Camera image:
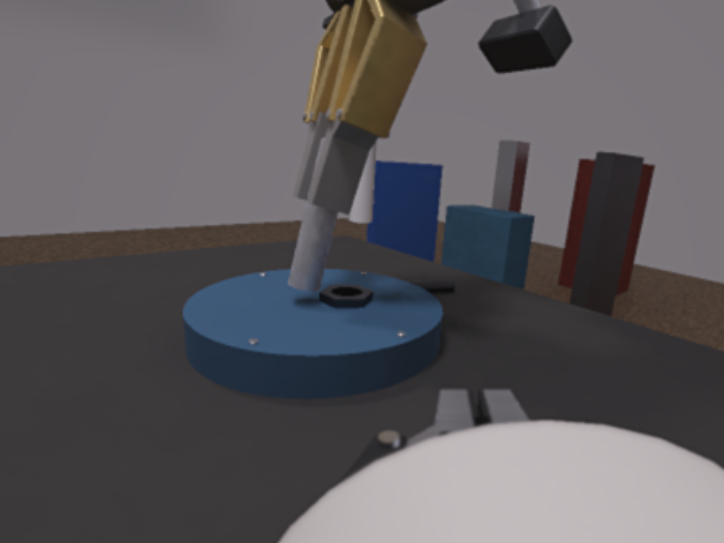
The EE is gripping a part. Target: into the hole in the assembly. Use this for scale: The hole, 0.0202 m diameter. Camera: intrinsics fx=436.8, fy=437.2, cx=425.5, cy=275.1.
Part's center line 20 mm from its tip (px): (311, 255)
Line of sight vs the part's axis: 76°
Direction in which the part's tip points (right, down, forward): [-0.27, 0.95, 0.15]
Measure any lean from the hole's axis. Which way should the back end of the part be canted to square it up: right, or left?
It should be canted left.
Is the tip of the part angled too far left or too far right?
Too far left
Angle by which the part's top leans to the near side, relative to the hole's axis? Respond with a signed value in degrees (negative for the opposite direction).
-4
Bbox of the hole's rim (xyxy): [330, 286, 362, 296]
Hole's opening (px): (346, 291)
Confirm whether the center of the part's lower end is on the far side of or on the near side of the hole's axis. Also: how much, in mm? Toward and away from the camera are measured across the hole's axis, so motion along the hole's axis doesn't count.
Can't tell exactly from this view: somewhere between 12.0 mm to the near side and 2.0 mm to the far side. I'd look again from closer, or from another side.
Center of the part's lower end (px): (303, 286)
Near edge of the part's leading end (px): (303, 290)
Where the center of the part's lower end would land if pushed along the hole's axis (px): (303, 292)
